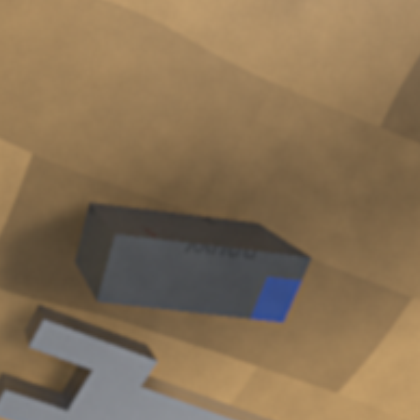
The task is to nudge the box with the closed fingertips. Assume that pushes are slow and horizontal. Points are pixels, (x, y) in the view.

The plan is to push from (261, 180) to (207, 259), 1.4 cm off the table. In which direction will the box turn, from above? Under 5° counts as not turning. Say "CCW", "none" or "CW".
CW
